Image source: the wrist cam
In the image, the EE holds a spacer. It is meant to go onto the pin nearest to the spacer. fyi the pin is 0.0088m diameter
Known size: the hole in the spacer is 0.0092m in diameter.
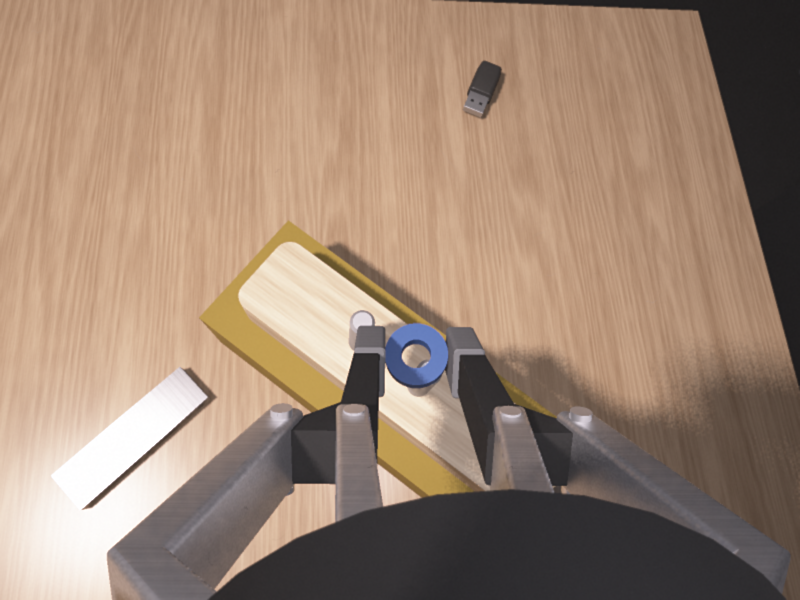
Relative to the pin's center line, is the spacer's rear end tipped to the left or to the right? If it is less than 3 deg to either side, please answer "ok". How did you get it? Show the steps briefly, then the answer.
Bottom at (416, 358)
10 mm back along its center line: (416, 349)
If it were straight, that would be at (420, 351)
The difference has a component of 3.8 px to the left
At about 3.28 px/mm, that's 3.8 / 3.28 = 1.2 mm
Its rear end leans asin(1.2 / 10) = 7° that way, so its bottom points to the right
=> left
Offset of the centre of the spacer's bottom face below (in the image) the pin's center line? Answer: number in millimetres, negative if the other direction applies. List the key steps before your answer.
Bottom at (416, 358), pin at (429, 371)
Gap along the axis ≈ 7.9 mm
Pushed straight on, it lands at (413, 363)
Its miss has a component of 8.2 px toward the top of the picture
Scale that way ≈ 2.98 px/mm
Offset = 8.2 / 2.98 = 2.8 mm
=> -2.8
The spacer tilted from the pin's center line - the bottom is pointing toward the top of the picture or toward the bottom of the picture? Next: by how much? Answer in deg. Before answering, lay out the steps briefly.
Bottom at (416, 358)
10 mm back along its center line: (416, 349)
If it were straight, that would be at (420, 351)
The difference has a component of 1.6 px toward the top of the picture
At about 3.24 px/mm, that's 1.6 / 3.24 = 0.5 mm
Its rear end leans asin(0.5 / 10) = 3° that way, so its bottom points toward the bottom of the picture
=> down, 3 deg
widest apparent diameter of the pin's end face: 20 px
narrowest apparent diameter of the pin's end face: 19 px
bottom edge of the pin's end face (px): (430, 381)
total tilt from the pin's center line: 7 deg
